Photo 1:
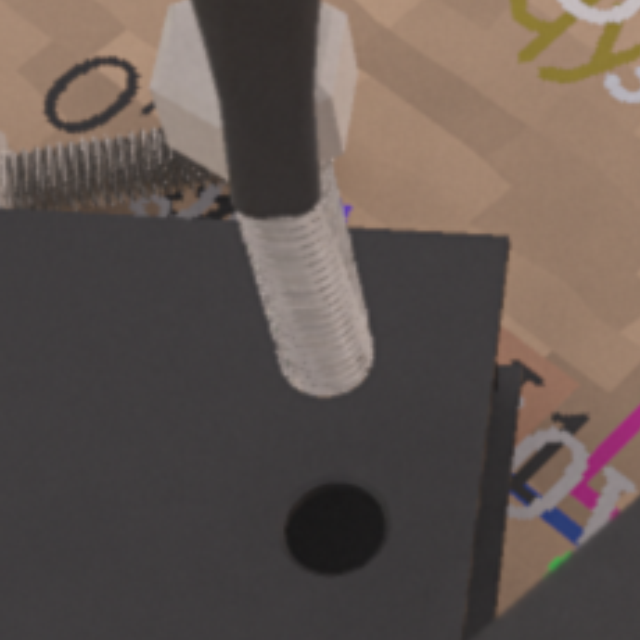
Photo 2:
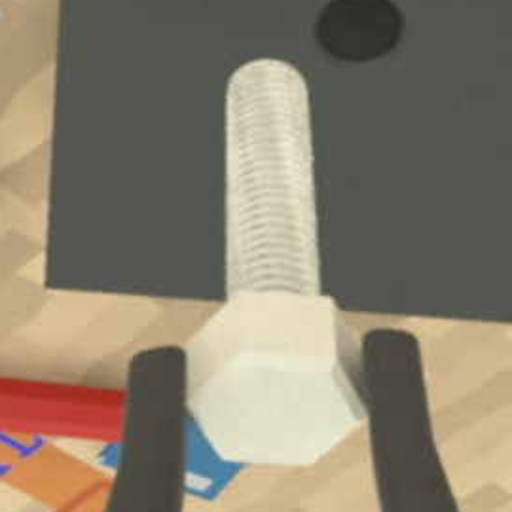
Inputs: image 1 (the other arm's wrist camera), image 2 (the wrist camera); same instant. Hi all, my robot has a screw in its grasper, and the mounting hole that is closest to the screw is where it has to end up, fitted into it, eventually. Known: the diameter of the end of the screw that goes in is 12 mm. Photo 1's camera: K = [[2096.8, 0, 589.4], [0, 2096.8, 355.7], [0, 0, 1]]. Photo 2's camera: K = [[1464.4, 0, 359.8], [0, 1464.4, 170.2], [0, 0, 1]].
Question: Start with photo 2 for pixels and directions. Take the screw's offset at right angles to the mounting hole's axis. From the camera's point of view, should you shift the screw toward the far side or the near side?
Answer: The far side
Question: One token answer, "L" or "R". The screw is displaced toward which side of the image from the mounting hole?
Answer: L
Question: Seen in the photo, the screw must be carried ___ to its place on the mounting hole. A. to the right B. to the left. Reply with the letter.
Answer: A
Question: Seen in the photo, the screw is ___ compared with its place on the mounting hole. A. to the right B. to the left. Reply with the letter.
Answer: B
